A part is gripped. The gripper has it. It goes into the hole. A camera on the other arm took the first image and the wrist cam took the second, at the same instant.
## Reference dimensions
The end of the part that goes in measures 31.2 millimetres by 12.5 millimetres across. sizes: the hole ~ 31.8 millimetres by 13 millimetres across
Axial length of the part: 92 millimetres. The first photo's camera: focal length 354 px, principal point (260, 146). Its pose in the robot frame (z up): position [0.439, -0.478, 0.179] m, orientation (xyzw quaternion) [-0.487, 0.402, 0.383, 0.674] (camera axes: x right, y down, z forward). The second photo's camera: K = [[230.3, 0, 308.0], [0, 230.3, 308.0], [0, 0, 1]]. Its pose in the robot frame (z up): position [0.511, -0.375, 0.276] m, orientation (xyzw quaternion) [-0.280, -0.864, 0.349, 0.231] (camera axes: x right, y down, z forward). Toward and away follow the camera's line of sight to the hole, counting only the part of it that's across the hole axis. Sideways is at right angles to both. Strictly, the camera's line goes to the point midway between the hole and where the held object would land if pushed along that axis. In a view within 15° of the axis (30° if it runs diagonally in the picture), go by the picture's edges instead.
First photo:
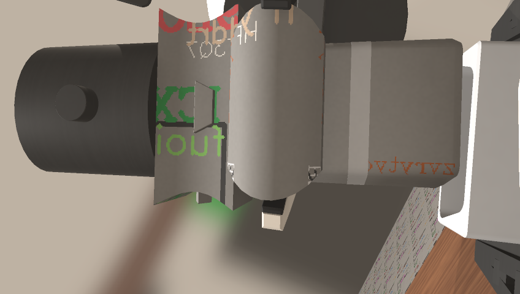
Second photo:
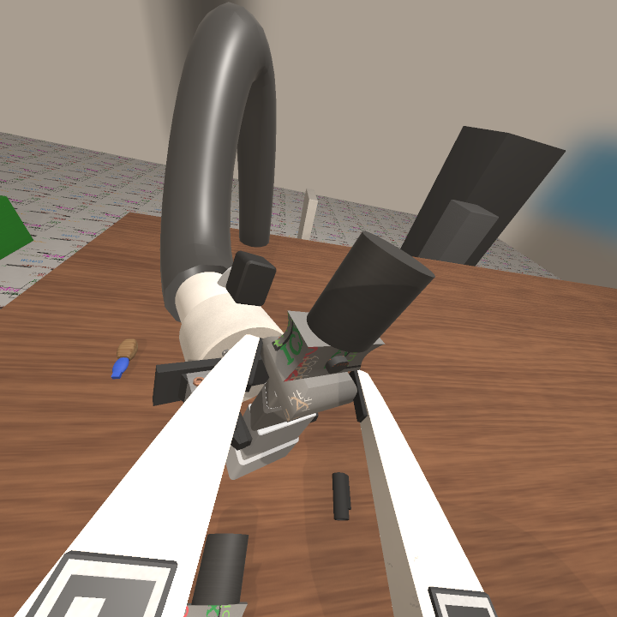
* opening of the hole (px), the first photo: (455, 140)
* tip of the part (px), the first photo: (451, 111)
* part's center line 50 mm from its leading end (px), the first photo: (210, 110)
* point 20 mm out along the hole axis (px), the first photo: (349, 133)
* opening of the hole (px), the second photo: (284, 409)
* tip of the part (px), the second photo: (275, 411)
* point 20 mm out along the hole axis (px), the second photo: (300, 386)
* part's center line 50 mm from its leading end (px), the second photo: (328, 344)
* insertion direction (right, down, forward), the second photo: [-0.43, 0.76, 0.48]
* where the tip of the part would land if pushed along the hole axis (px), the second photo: (275, 413)
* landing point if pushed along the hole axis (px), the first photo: (457, 111)
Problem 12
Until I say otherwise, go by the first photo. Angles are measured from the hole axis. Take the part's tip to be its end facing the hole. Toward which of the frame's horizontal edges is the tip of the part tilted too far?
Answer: Toward the top edge
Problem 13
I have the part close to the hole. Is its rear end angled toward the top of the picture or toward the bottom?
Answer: Bottom
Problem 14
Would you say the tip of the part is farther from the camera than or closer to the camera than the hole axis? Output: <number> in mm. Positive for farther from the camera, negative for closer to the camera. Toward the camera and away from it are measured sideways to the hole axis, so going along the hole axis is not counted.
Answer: 0.8
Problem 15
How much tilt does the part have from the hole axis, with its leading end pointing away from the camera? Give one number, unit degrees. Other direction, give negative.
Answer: -2
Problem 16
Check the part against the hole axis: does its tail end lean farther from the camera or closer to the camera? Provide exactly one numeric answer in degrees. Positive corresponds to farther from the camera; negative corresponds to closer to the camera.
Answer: 2
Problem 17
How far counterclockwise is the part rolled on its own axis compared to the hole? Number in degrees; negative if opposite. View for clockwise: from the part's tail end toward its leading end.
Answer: -1
